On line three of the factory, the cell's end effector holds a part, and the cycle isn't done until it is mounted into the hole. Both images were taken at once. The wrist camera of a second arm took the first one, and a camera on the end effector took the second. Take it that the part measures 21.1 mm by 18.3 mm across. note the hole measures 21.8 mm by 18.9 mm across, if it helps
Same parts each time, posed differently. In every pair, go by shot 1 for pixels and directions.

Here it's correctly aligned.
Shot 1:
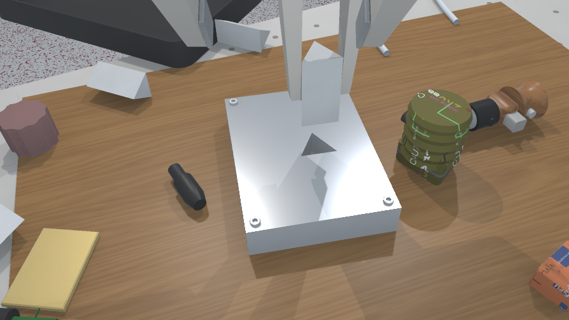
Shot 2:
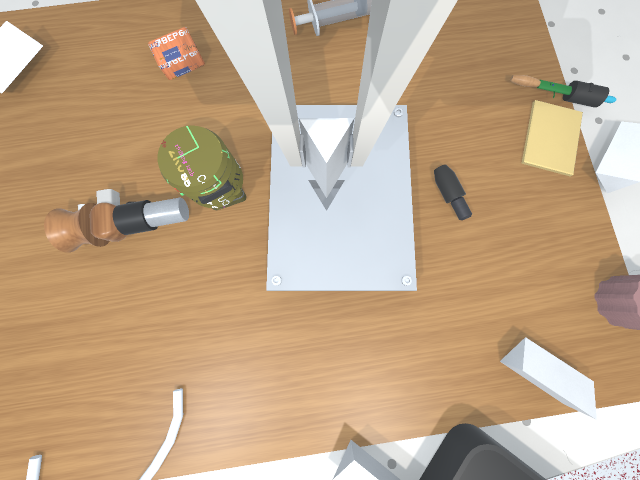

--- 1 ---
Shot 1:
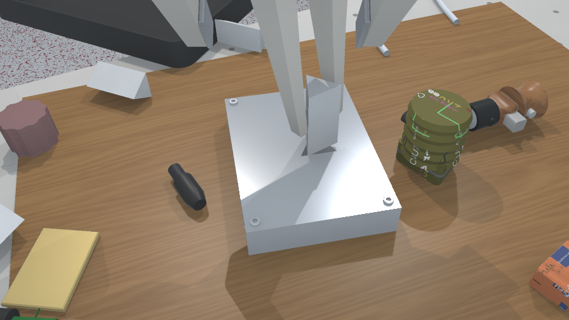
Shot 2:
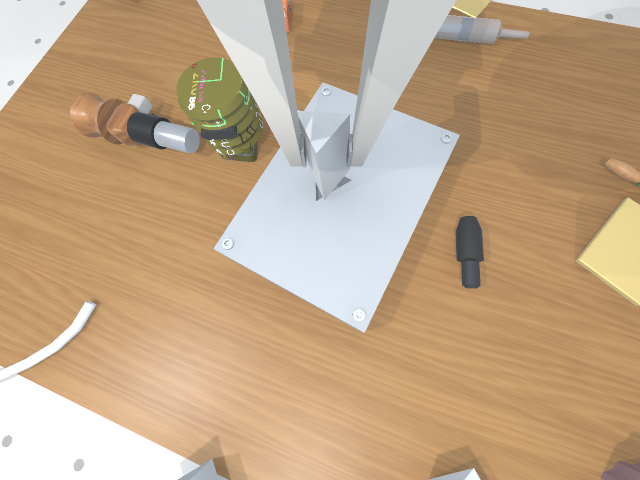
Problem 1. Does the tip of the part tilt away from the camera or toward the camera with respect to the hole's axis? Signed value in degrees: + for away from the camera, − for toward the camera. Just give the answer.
0

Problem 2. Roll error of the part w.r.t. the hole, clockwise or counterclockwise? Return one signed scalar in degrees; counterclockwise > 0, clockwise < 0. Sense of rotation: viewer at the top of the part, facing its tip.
21

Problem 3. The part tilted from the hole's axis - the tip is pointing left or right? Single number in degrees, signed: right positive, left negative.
0

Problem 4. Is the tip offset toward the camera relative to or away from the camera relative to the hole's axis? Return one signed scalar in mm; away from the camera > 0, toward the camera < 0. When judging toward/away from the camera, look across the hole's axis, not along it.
0.0

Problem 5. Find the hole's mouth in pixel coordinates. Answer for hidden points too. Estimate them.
[316, 146]

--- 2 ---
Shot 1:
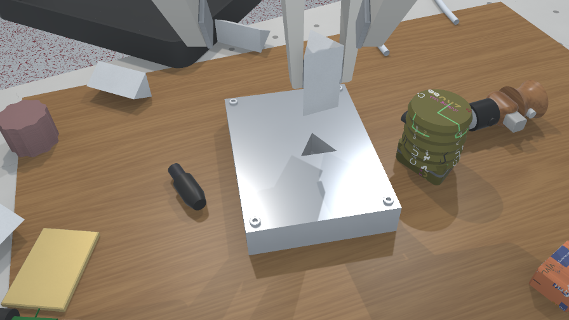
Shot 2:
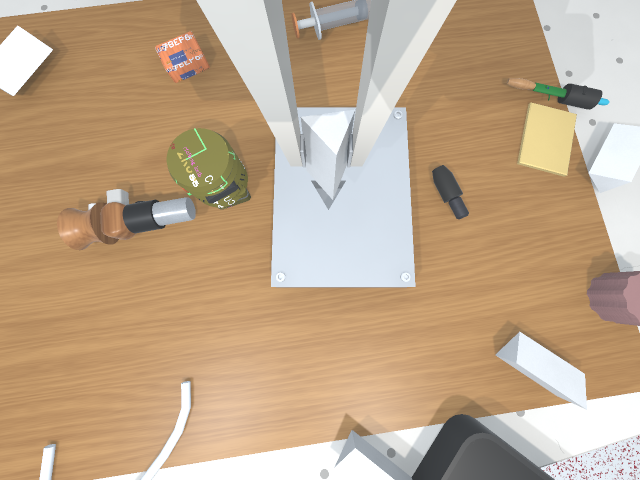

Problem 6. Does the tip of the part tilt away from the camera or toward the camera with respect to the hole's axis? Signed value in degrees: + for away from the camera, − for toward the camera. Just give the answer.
6

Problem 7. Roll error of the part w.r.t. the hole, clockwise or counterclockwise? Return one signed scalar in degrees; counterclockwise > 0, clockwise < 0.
9

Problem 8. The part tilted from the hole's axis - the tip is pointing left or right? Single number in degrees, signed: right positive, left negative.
-1

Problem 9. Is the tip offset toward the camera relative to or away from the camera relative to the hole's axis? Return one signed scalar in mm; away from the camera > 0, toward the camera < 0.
3.6

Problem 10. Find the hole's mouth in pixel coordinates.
[316, 146]

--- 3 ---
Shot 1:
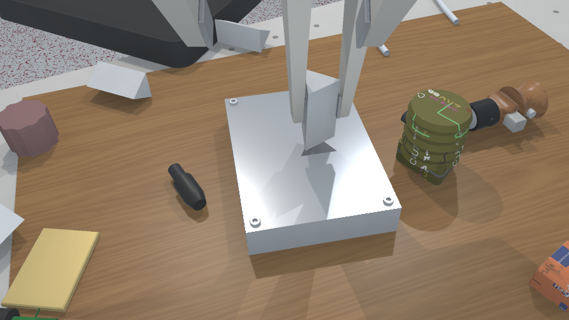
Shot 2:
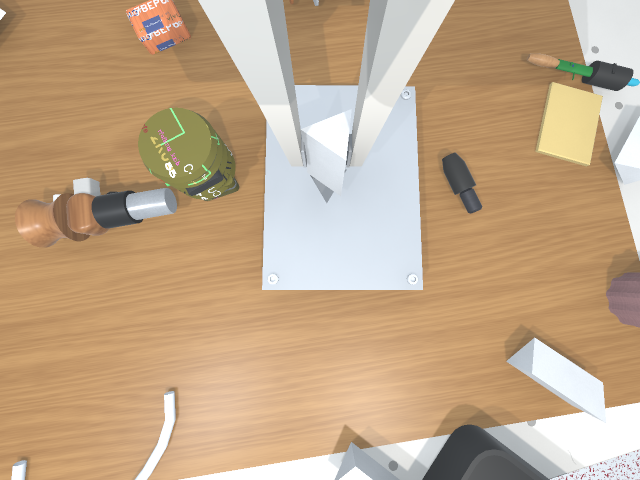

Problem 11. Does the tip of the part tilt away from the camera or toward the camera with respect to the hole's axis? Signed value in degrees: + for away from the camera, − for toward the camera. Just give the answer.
3

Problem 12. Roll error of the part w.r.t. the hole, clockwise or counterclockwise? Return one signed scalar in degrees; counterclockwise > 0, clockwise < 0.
24

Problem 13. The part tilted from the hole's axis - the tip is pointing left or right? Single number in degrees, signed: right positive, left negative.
-2

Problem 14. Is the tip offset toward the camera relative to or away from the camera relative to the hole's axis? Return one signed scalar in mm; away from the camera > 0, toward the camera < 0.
-0.8

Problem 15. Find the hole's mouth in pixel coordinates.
[316, 146]
